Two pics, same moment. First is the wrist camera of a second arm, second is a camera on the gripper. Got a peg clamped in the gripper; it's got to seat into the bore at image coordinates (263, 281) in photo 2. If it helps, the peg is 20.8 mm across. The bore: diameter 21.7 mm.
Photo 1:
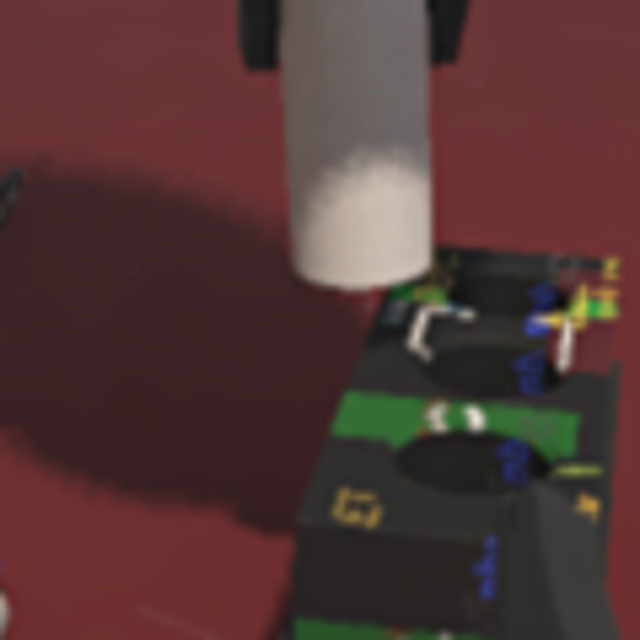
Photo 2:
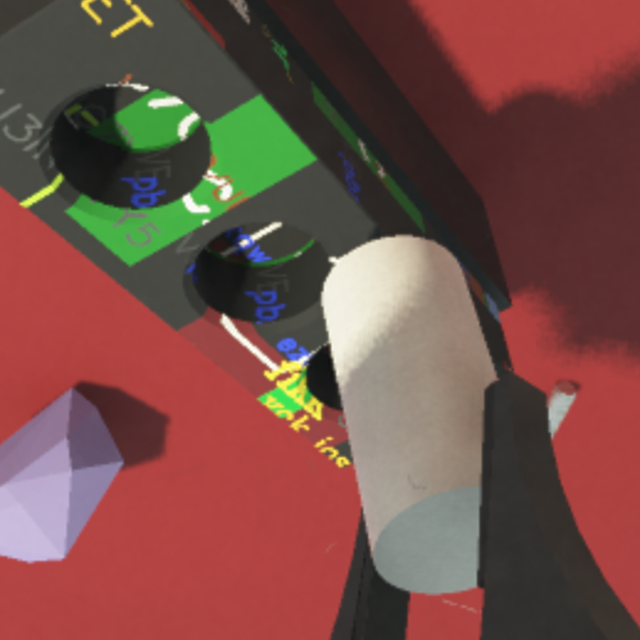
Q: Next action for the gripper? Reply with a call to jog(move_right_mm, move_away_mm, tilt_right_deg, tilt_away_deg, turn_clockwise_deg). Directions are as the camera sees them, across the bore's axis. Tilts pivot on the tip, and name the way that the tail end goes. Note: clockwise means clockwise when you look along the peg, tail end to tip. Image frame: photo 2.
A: jog(-19.1, 8.4, -3, 3, 0)

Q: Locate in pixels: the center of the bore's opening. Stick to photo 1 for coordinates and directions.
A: (493, 363)

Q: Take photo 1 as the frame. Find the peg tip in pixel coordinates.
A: (362, 260)

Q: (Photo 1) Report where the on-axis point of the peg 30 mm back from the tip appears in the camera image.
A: (354, 63)

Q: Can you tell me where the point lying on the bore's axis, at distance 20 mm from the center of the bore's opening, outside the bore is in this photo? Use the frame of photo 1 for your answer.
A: (501, 239)

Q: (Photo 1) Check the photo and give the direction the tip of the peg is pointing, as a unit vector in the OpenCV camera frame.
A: [0.03, 0.87, 0.50]

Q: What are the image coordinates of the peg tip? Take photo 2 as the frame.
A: (393, 292)

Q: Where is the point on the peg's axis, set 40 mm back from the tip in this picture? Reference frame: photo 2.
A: (450, 508)

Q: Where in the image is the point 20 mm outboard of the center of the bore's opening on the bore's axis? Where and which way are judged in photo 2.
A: (271, 376)

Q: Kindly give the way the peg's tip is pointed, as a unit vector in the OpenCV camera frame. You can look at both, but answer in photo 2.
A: [-0.22, -0.69, 0.69]

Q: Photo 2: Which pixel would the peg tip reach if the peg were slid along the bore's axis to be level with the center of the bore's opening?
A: (381, 226)

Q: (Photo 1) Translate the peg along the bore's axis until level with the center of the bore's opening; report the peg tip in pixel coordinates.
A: (359, 347)

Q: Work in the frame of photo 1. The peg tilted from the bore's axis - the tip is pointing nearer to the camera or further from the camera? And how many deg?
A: further, 1°
